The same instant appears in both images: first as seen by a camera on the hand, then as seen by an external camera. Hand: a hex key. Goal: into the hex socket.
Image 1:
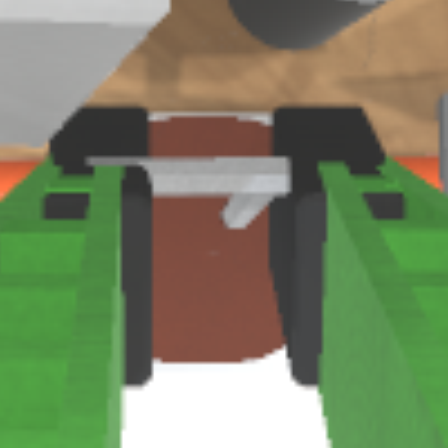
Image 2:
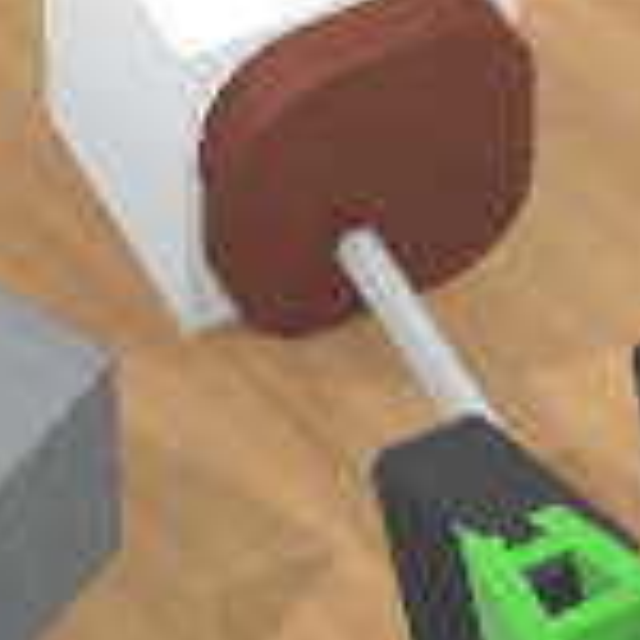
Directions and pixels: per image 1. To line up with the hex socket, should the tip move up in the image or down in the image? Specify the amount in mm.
0 mm
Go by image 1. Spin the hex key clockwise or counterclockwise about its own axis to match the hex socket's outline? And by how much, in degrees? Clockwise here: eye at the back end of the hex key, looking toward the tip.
Hard to tell from this view: probably between 27° clockwise and 10° counterclockwise. A closer look or another angle would help.
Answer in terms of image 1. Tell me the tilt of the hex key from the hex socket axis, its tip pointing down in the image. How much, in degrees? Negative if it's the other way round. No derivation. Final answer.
0
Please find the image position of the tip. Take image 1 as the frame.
(235, 215)
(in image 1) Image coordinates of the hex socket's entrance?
(234, 215)
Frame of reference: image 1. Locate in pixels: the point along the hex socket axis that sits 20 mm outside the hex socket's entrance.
(246, 200)
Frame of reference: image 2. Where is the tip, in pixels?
(354, 243)
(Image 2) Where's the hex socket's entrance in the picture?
(342, 225)
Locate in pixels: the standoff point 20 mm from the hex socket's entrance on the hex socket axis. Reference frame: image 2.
(471, 417)
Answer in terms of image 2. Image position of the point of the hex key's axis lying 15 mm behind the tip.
(451, 386)
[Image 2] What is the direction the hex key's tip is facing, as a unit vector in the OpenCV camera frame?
[-0.49, -0.60, 0.63]
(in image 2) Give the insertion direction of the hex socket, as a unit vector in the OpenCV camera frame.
[-0.49, -0.60, 0.63]
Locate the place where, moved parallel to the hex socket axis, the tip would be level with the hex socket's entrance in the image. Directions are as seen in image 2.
(342, 225)
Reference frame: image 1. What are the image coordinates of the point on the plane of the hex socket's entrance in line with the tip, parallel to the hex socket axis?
(234, 216)
